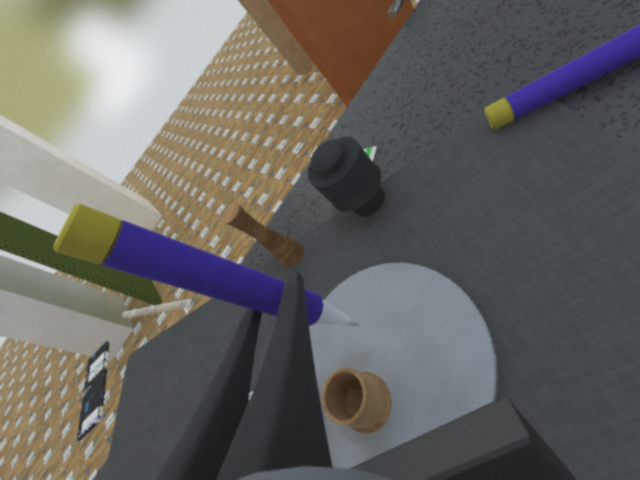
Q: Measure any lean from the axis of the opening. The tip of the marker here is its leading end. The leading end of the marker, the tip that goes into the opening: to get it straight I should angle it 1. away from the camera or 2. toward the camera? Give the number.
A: 1

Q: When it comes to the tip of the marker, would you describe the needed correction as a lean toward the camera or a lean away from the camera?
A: Away

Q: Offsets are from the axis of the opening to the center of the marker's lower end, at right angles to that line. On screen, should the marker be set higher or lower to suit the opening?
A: lower

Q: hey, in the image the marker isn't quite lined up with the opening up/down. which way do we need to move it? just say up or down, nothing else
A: down

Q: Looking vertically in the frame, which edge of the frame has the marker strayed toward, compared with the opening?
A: The top edge

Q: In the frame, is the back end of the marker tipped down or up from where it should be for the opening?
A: down
